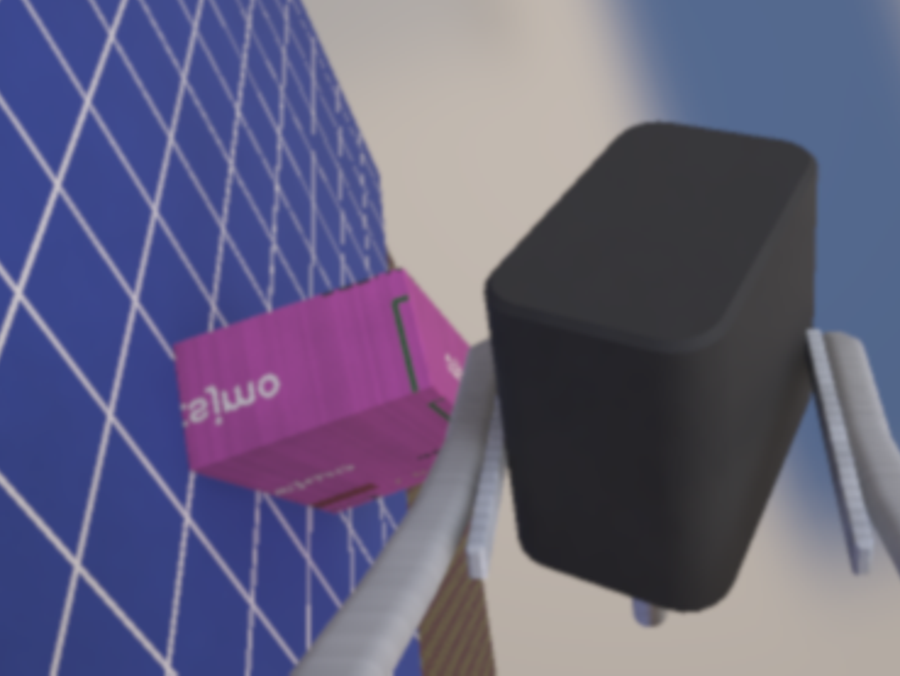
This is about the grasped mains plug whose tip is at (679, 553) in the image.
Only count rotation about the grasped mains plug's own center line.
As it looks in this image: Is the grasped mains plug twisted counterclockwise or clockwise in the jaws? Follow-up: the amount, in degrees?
Clockwise, 23 deg
